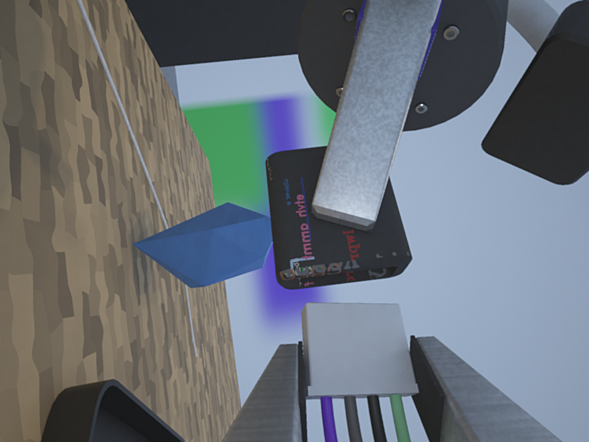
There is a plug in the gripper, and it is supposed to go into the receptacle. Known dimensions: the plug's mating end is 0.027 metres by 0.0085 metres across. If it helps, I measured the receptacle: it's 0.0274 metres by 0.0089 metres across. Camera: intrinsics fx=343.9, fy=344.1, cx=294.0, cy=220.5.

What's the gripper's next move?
Swing the plug's tail end 3° to the right and 7° further from the camera, pivoting on its leading end. Twist it 11° anticlockwise, as seen from its tail end. Move the plug 0.8 mm to the right and 5.3 mm nearer to the camera. Then guide it straight in.

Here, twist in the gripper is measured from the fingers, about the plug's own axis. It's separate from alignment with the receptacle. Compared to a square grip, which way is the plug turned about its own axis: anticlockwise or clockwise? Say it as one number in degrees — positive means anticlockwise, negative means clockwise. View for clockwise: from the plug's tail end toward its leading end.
-11

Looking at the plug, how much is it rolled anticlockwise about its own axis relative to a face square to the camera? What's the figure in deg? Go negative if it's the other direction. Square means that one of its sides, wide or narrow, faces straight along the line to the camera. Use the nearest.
-19
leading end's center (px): [349, 307]
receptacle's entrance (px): [347, 276]
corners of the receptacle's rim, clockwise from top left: [298, 278], [398, 265], [391, 275], [299, 287]
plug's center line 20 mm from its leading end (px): [359, 384]
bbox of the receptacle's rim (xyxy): [298, 265, 398, 287]
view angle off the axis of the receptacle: 74°
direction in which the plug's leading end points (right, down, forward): [-0.04, -0.84, 0.54]
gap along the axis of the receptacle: 7.4 mm
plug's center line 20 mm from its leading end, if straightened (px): [363, 384]
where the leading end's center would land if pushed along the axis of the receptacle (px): [345, 282]
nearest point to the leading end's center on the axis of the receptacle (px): [352, 303]
